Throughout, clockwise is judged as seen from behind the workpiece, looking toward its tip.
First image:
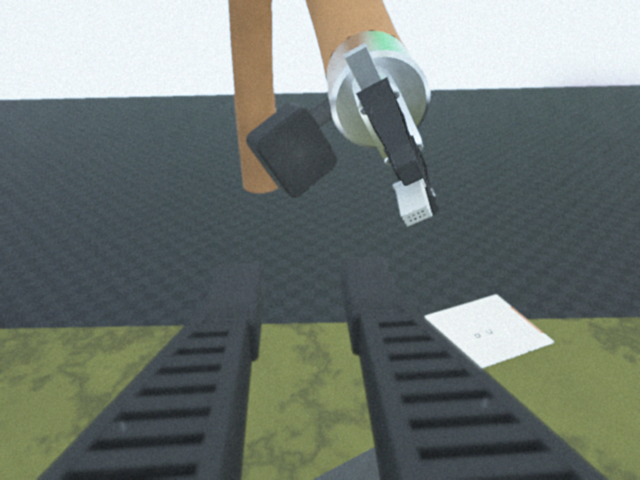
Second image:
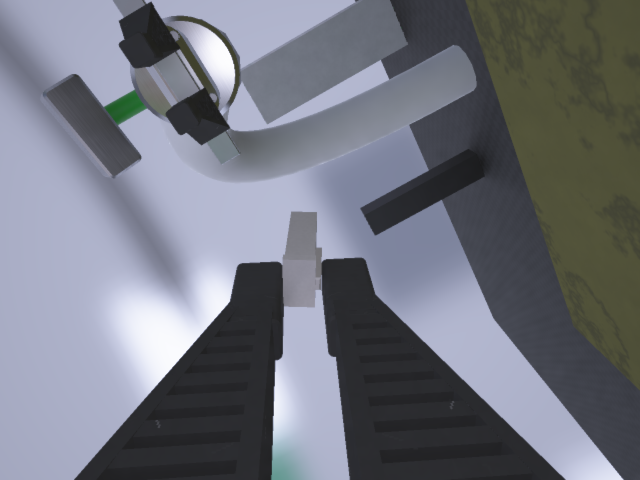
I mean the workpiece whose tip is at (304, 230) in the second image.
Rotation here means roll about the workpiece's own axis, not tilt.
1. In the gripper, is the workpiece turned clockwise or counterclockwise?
Clockwise
